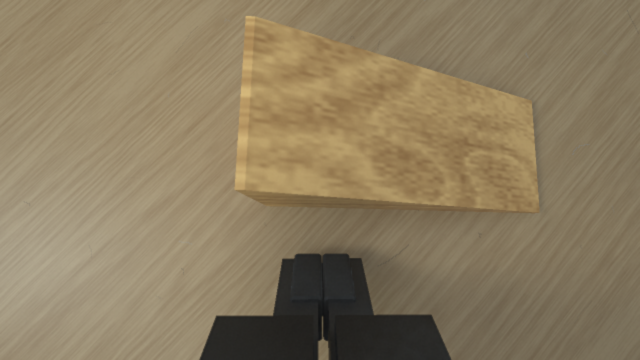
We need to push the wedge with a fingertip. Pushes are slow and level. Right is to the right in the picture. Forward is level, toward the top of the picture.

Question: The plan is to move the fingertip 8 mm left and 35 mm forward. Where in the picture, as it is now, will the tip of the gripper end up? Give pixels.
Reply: [296, 158]

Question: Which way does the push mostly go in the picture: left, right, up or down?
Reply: up

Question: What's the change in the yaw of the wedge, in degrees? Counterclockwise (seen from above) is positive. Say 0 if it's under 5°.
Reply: -23

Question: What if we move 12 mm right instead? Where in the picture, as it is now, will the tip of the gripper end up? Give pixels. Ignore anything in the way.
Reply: [361, 272]

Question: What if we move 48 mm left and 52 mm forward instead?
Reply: [174, 107]

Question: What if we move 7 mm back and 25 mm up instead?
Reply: [323, 317]
